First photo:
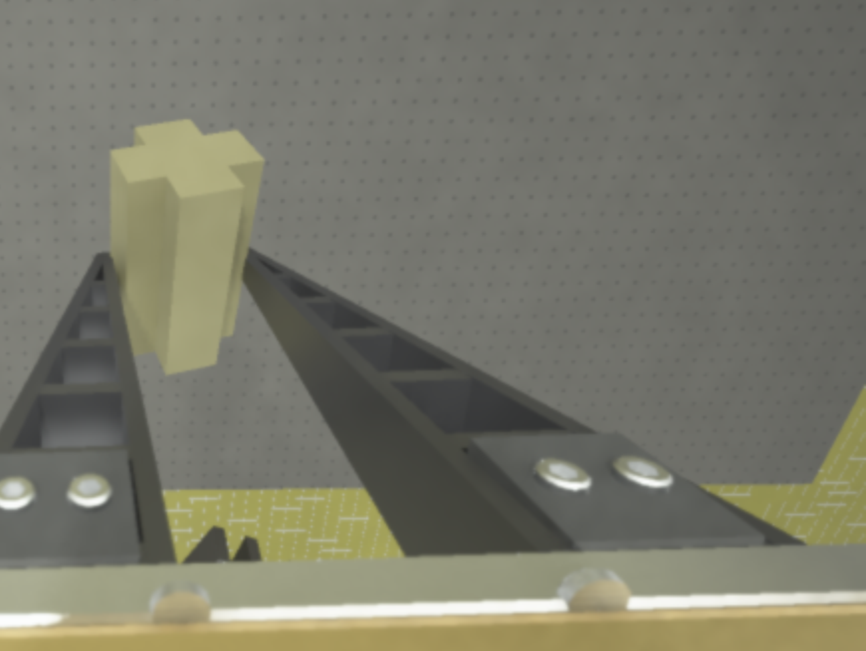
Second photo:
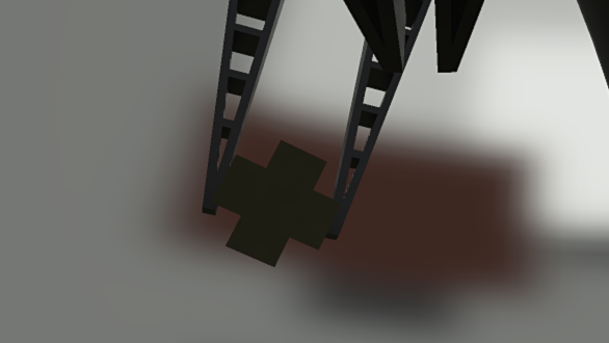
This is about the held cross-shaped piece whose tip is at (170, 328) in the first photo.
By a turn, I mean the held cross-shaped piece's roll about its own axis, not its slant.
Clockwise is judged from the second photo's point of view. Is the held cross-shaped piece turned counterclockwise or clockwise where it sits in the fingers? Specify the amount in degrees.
12° clockwise
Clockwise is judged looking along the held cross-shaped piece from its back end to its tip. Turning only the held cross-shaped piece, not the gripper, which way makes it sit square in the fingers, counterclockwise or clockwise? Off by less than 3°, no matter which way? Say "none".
Clockwise
